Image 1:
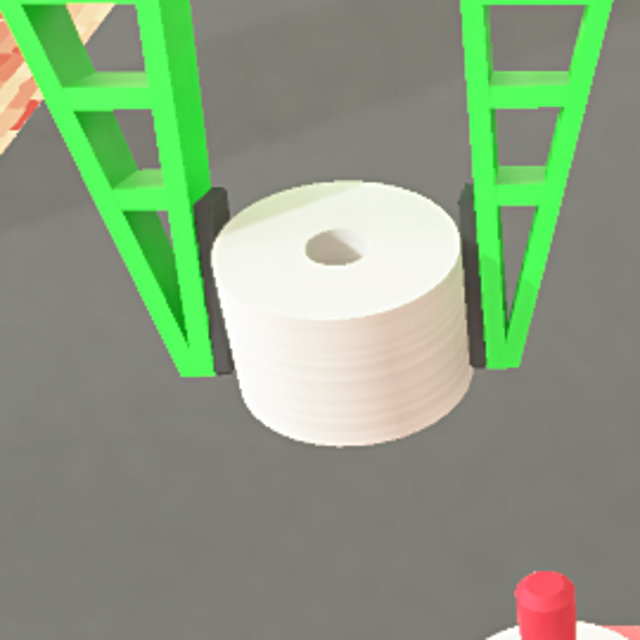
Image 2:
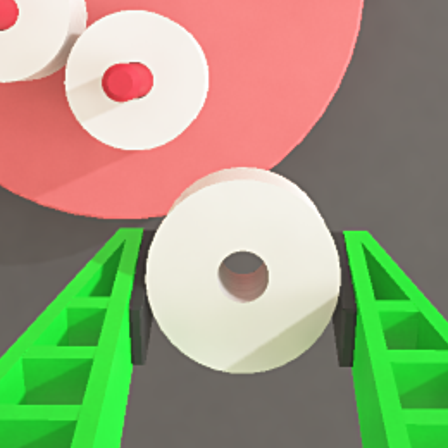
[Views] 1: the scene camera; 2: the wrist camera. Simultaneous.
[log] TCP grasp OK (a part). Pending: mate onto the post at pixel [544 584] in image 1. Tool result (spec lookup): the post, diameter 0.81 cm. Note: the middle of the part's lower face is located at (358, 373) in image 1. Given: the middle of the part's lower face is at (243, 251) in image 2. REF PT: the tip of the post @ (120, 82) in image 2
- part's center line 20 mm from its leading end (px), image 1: (339, 258)
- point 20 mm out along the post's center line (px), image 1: (536, 474)
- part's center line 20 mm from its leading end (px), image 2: (243, 274)
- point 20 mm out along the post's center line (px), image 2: (104, 85)
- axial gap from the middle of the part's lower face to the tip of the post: 13 mm
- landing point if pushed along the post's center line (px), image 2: (243, 238)
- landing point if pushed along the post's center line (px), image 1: (370, 443)

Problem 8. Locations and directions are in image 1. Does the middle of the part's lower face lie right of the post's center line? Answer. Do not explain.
no

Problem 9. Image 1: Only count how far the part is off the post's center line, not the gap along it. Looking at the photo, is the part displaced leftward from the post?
Yes

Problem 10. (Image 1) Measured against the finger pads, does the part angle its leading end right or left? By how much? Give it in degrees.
0°

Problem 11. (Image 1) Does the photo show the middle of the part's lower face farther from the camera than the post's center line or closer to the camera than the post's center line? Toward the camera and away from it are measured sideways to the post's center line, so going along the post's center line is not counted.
farther

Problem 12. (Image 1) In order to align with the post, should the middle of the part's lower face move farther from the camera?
no
